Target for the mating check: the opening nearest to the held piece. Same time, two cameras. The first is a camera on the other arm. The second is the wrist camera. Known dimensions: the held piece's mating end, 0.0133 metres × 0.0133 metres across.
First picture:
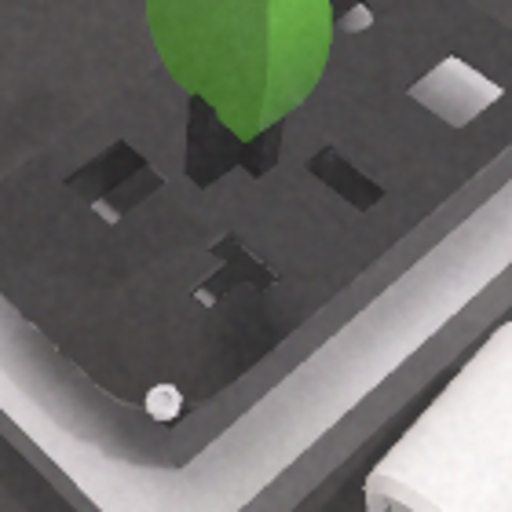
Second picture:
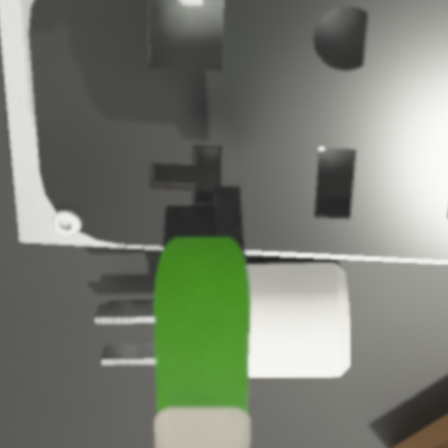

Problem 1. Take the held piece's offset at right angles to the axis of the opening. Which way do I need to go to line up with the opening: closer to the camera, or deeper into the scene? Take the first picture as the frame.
Closer to the camera.

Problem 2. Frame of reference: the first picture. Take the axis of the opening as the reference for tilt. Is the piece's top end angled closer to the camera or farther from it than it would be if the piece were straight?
It's angled closer to the camera.

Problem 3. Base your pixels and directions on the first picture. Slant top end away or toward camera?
away

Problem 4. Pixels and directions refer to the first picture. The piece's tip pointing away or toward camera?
away

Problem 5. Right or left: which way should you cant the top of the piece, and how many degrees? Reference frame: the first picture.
Left, 8 degrees

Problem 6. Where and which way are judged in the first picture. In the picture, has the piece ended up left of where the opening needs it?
No
